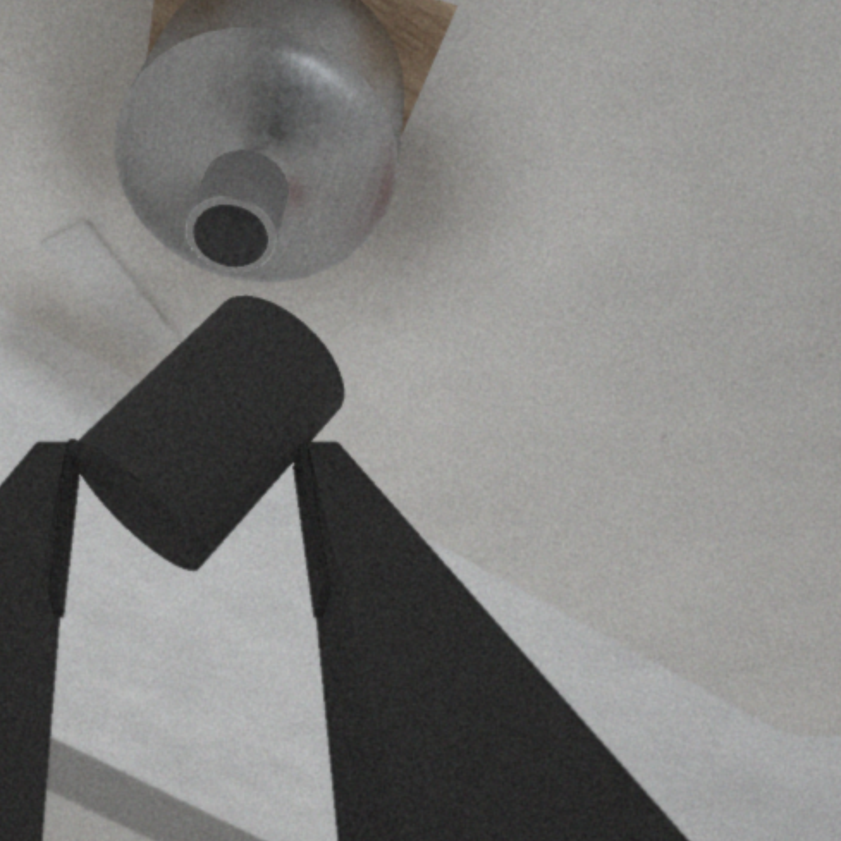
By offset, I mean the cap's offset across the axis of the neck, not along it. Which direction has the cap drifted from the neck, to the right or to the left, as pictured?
It has drifted to the right.
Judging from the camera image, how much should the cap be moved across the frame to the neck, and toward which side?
12 mm toward the left
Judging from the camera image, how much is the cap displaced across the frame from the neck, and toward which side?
12 mm toward the right
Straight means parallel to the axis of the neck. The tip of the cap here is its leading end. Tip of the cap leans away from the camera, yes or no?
No
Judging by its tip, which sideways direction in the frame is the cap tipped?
Right
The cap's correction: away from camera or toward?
Away from the camera.
